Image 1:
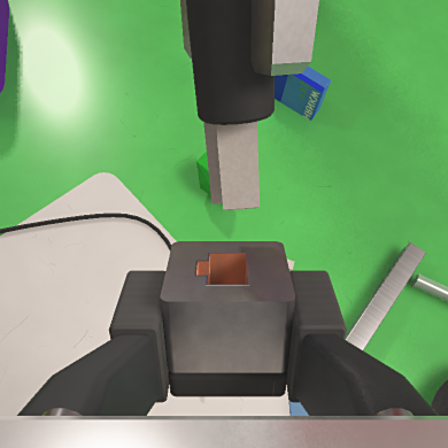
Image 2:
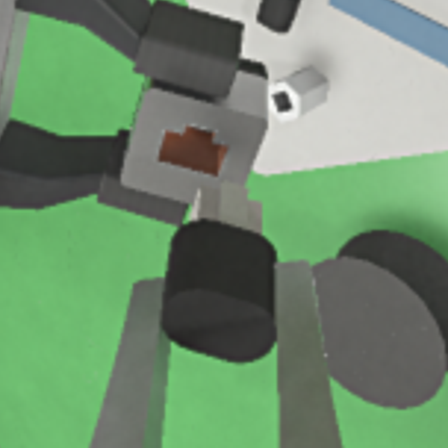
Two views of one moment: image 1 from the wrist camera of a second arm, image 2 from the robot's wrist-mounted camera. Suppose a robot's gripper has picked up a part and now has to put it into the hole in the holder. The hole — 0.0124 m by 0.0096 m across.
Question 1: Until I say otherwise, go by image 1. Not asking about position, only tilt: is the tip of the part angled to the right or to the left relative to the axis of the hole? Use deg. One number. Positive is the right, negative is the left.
4

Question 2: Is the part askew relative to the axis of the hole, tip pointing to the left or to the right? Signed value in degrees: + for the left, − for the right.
-4

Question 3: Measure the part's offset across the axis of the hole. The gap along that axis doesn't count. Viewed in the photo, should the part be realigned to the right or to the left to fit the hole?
Left

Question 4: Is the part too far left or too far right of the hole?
right

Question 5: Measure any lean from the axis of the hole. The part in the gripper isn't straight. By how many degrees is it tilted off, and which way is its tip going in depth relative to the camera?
2°, tip away from the camera

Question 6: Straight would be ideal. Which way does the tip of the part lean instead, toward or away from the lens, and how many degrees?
Away from the lens, 2°

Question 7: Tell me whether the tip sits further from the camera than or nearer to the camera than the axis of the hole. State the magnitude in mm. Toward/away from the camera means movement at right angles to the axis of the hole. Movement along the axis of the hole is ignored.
Further, 8 mm

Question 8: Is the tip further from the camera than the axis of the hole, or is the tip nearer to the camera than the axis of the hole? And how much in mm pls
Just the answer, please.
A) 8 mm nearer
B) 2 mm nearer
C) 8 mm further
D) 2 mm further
C
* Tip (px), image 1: (241, 197)
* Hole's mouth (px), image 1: (227, 268)
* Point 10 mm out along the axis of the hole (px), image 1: (227, 217)
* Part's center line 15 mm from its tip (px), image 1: (236, 111)
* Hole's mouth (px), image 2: (192, 153)
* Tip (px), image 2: (225, 207)
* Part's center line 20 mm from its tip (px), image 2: (222, 270)
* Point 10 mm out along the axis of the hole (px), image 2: (189, 182)
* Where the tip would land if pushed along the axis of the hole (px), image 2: (227, 174)
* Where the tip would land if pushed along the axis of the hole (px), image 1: (240, 249)

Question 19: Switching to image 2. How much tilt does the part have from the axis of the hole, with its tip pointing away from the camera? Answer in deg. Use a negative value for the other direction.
5

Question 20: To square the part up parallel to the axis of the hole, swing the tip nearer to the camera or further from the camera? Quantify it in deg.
Nearer, 5 deg

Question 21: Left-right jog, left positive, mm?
7 mm

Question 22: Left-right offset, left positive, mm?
-7 mm
